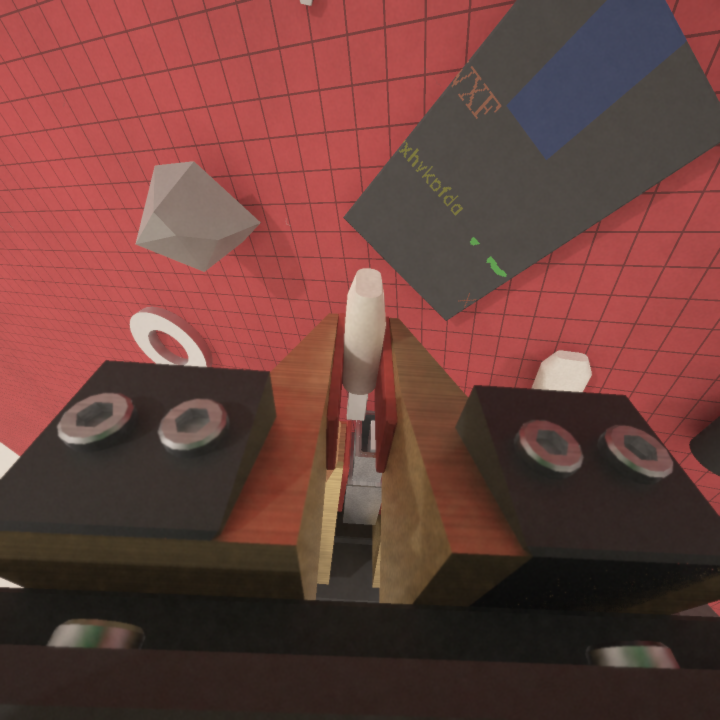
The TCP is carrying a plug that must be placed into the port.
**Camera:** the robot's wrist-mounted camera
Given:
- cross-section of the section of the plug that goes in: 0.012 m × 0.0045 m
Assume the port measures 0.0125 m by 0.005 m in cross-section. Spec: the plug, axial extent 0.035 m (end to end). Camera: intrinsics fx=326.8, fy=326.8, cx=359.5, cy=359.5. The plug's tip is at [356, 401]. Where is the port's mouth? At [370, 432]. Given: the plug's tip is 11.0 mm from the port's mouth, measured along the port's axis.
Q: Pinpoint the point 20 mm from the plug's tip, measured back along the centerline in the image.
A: [362, 344]
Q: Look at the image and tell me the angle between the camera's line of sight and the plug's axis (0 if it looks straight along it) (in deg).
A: 38
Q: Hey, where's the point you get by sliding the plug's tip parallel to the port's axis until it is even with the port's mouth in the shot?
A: [353, 426]
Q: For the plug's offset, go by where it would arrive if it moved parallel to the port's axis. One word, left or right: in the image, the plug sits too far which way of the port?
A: left
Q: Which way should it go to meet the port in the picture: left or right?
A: Right
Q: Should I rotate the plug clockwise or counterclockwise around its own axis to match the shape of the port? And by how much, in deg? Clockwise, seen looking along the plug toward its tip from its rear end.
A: 1° clockwise
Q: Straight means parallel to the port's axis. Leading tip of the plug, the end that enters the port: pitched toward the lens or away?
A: Away
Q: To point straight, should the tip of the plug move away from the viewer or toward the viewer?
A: toward
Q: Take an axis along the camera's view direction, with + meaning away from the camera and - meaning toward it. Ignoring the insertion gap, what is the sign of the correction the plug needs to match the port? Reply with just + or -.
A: -
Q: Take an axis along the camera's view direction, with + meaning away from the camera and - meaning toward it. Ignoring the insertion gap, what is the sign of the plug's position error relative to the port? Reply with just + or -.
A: +
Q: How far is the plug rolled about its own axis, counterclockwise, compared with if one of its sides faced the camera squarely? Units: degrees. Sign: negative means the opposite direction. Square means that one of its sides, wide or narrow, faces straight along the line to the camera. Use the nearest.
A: 3
